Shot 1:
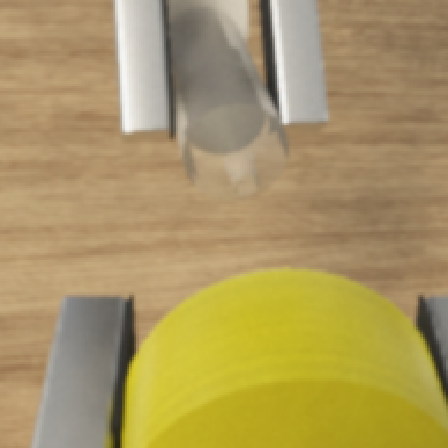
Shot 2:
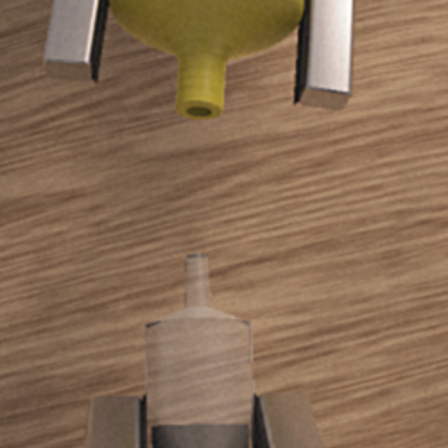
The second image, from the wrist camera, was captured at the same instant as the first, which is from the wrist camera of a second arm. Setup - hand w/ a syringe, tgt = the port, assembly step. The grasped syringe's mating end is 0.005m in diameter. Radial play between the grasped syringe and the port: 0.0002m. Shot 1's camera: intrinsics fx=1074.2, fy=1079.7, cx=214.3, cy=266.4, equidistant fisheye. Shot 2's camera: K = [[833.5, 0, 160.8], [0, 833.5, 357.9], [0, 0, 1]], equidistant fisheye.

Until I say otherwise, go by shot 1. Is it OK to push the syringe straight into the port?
No. Swing the syringe's tail end 5° to the right, pivoting on its tip. Move the syringe 1 mm to the right and 4 mm further from the camera. Then guide it straight in.
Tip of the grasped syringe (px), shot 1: [246, 185]
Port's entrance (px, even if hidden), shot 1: [267, 301]
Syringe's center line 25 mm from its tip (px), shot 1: [227, 126]
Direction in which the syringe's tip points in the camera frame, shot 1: [0.12, 0.52, -0.85]
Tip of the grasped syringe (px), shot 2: [196, 256]
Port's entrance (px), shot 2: [198, 111]
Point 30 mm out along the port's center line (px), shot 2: [189, 257]
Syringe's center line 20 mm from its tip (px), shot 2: [198, 363]
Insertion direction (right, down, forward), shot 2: [0.07, -0.99, 0.10]
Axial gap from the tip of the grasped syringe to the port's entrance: 30 mm
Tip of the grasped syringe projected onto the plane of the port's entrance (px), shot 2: [206, 105]
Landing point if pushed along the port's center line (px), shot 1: [259, 281]
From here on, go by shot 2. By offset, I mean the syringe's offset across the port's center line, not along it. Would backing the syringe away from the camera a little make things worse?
No
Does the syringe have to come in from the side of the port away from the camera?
No
